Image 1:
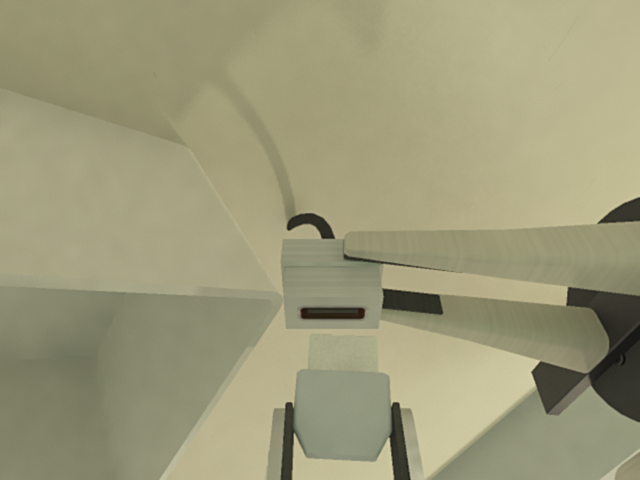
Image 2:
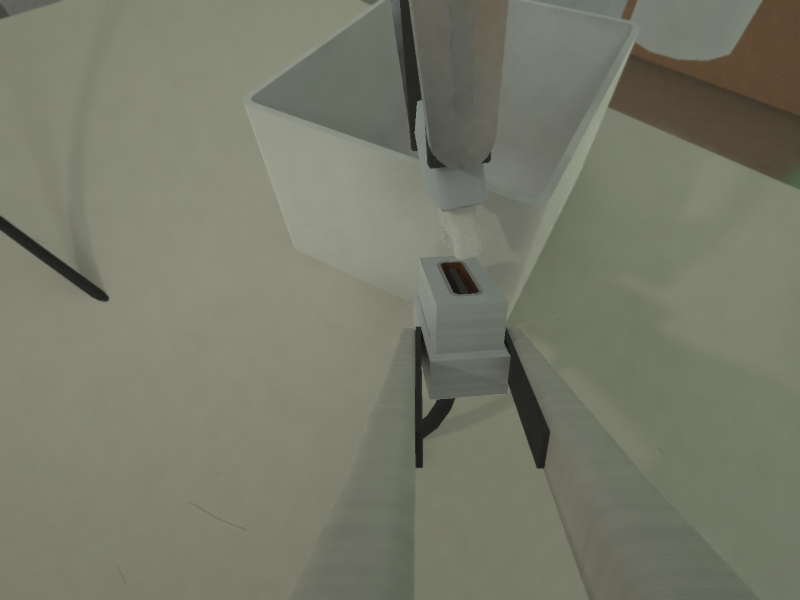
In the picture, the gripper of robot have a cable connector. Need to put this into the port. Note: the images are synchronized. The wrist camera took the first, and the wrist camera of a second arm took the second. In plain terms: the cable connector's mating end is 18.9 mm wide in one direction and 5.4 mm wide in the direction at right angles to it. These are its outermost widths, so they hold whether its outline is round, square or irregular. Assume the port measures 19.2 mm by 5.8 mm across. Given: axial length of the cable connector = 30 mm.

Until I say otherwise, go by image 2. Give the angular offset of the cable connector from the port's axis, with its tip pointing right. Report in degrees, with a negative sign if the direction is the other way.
+11
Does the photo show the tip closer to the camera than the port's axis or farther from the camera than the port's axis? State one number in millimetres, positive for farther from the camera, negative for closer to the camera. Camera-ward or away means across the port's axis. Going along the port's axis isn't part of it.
-3
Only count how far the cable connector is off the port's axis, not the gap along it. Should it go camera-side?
No.
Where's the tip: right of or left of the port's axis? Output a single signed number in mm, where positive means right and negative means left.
0
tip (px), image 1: (343, 339)
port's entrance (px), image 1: (332, 313)
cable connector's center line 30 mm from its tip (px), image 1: (341, 455)
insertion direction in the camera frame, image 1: [0.00, -0.67, 0.74]
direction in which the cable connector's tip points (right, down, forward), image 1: [0.05, -0.79, 0.61]
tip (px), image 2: (460, 245)
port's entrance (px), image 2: (458, 276)
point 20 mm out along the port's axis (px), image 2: (462, 191)
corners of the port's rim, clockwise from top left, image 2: (439, 263), (461, 261), (480, 293), (454, 294)
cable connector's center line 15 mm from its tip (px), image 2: (450, 177)
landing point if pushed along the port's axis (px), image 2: (459, 281)
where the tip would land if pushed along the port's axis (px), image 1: (342, 314)
